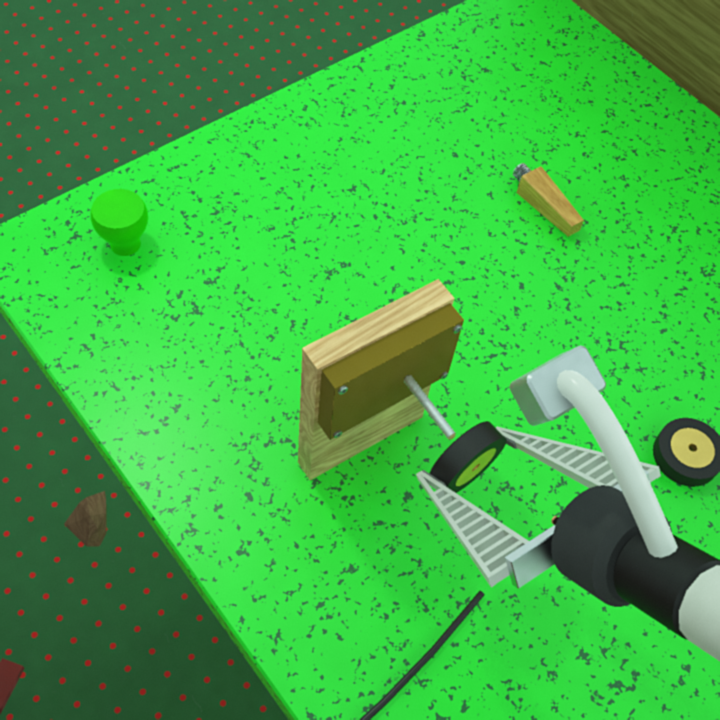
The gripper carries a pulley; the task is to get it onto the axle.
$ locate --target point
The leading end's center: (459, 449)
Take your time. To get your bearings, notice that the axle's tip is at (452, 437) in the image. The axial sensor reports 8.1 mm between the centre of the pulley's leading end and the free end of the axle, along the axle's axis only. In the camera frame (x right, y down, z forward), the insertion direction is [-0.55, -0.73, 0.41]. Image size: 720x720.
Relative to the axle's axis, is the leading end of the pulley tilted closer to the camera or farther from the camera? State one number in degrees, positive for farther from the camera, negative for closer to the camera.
-3
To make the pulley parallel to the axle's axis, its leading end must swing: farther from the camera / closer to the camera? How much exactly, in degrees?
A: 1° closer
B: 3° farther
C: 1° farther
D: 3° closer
B
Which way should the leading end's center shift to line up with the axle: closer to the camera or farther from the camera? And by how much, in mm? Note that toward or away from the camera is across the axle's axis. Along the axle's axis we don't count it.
Can't tell exactly from this view: probably between 6.0 mm closer and 4.0 mm farther. I'd look again from closer, or from another side.
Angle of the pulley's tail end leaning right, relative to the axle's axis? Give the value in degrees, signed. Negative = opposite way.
6
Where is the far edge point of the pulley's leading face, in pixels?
(465, 457)
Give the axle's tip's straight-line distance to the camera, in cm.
63.6 cm
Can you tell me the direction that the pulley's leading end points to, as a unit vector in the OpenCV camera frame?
[-0.64, -0.68, 0.37]
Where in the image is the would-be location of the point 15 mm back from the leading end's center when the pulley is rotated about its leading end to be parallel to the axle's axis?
(473, 467)
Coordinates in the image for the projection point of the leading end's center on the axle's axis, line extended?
(460, 447)
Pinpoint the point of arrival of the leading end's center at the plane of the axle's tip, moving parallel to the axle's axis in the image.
(452, 440)
